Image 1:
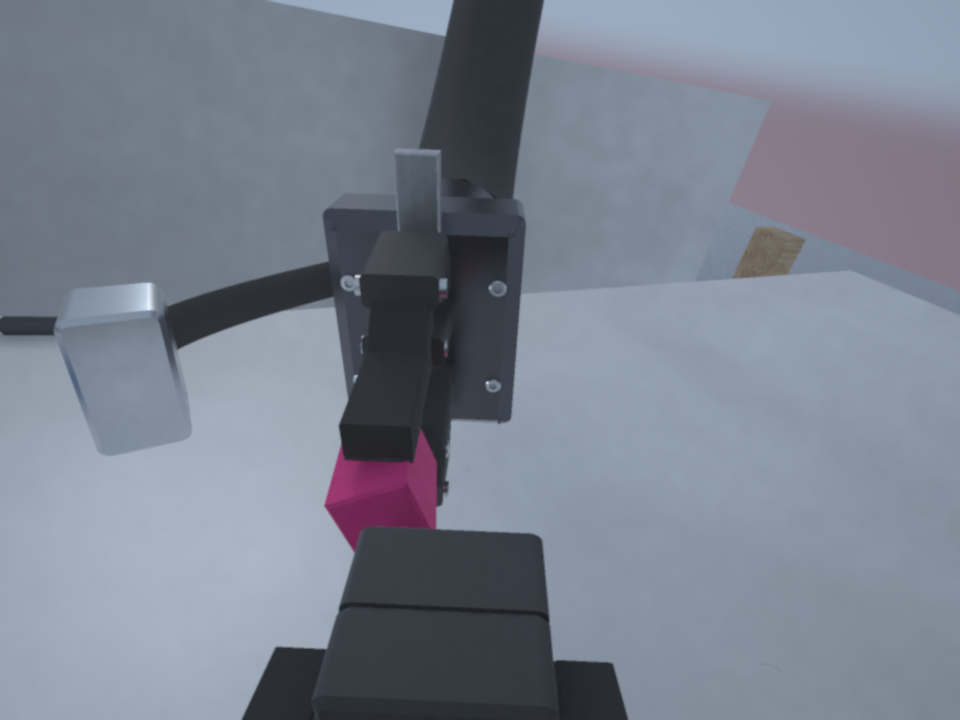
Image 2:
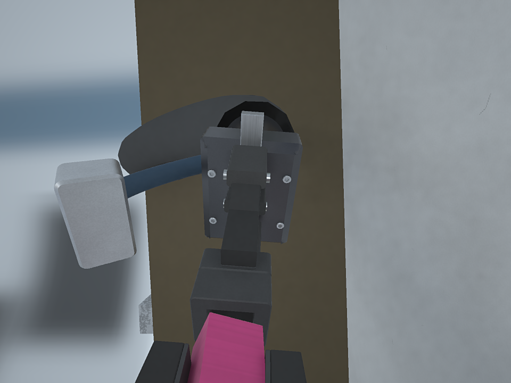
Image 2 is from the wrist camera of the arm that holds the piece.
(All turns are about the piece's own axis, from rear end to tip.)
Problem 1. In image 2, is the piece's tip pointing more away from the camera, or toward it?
away
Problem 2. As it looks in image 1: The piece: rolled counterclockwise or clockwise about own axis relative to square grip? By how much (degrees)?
19 degrees counterclockwise
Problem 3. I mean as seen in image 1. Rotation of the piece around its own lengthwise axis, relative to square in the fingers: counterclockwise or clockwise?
counterclockwise
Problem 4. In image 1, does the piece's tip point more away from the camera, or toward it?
toward
